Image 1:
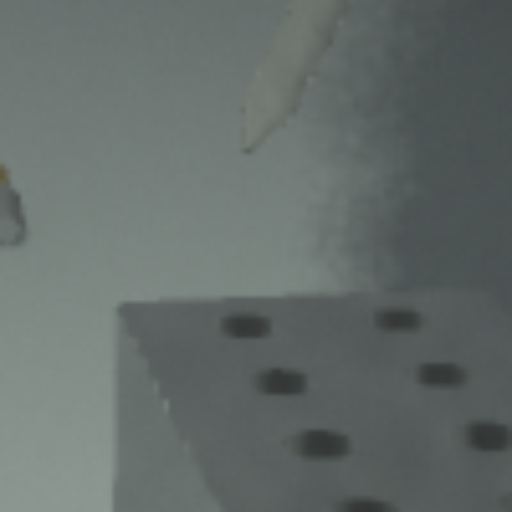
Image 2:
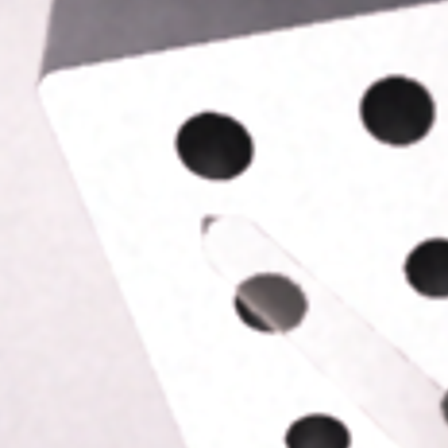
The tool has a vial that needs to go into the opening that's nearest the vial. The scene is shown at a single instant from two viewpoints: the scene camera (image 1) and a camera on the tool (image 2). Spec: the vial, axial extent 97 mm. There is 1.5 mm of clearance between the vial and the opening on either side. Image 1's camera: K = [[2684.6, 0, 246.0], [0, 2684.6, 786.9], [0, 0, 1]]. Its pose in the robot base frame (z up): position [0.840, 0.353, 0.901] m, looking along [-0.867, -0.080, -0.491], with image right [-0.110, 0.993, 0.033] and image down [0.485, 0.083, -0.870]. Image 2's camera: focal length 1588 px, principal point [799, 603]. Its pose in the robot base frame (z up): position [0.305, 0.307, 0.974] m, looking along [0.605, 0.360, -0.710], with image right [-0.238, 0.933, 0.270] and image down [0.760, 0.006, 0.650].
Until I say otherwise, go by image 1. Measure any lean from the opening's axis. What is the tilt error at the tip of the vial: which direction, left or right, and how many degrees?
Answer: Left, 25.3°
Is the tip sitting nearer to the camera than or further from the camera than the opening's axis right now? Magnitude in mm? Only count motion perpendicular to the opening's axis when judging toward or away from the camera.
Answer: 3.7 mm further
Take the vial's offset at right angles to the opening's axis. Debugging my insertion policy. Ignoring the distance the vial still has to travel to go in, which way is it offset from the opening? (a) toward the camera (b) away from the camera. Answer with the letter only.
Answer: b
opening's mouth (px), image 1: [245, 326]
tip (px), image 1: [245, 150]
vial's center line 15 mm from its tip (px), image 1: [288, 68]
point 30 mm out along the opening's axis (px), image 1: [251, 149]
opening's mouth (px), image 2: [214, 147]
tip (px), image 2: [206, 220]
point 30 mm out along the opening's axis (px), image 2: [217, 251]
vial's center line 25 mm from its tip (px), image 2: [301, 307]
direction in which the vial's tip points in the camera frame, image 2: [-0.65, -0.54, 0.53]
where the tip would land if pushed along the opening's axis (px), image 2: [205, 122]
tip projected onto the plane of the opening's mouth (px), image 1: [240, 318]
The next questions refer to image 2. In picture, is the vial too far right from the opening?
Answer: No
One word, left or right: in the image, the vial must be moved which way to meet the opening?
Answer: right
